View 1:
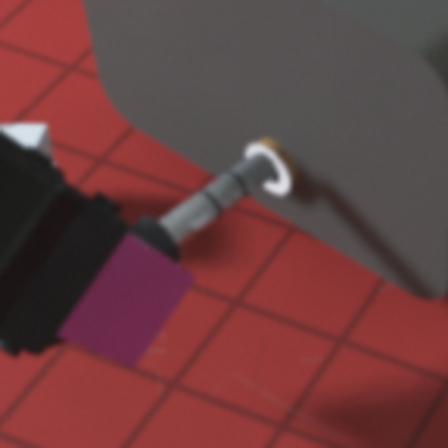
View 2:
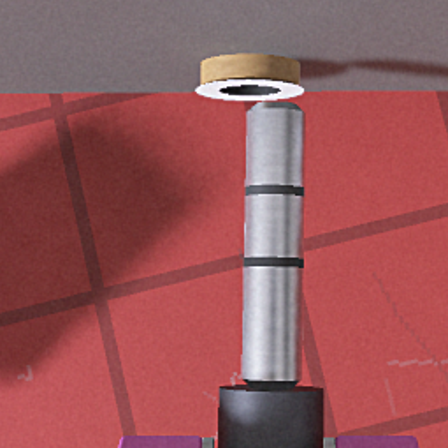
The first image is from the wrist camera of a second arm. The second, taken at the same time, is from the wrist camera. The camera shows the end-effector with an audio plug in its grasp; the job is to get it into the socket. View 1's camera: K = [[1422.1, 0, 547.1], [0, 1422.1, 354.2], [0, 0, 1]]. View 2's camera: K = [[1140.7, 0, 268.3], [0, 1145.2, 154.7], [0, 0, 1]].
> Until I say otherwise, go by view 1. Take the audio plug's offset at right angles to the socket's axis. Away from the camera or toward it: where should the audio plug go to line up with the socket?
Away from it
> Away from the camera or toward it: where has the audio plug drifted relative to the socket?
Toward it
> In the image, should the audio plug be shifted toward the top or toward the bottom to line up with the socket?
Toward the bottom
